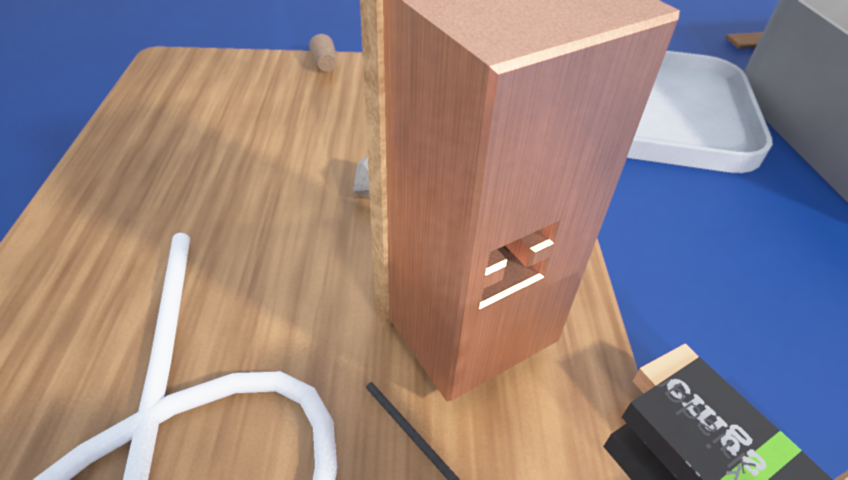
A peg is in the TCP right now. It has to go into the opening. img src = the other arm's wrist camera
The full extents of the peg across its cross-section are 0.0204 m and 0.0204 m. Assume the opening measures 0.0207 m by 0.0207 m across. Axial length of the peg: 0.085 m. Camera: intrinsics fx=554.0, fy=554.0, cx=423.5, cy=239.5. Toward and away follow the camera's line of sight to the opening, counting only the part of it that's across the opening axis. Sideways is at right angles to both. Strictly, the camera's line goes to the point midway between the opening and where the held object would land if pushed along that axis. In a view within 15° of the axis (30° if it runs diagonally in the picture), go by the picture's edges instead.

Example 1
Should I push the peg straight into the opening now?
Yes. It's lined up and straight, so push it straight in.

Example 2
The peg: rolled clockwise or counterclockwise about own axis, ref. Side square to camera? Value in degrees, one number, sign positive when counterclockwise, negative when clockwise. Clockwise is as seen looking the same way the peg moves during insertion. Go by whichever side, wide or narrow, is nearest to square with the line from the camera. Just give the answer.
-35

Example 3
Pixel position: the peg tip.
(649,402)

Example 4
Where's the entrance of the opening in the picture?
(518,265)

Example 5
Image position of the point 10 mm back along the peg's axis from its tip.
(686,441)

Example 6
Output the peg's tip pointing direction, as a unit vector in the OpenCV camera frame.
[-0.52, -0.63, 0.58]

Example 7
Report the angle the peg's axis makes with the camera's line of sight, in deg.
81°

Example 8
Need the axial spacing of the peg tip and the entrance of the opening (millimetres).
45.5 mm

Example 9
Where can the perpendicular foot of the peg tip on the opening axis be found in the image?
(649,402)

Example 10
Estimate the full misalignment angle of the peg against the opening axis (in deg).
0°
